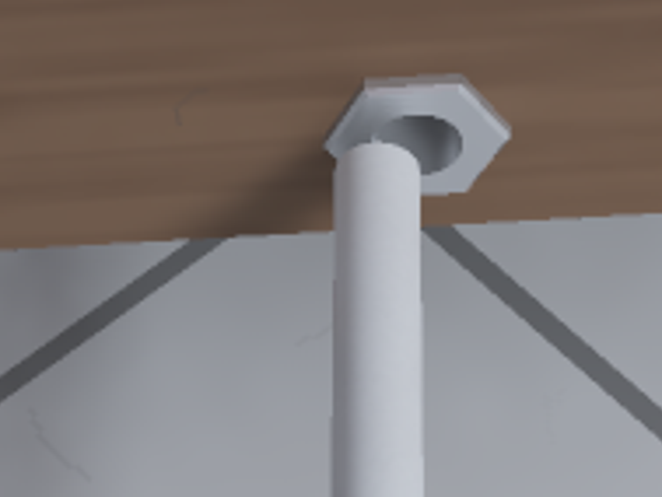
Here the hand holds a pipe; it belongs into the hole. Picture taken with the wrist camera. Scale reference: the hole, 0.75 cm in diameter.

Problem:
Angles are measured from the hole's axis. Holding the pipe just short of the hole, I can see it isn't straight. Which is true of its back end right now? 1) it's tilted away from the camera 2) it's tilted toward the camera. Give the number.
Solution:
2
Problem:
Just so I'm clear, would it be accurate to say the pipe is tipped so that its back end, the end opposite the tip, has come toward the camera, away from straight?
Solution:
Yes
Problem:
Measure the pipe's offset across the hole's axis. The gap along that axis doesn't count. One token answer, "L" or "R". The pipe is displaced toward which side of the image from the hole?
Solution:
L
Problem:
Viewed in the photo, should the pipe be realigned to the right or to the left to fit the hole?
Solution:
Right
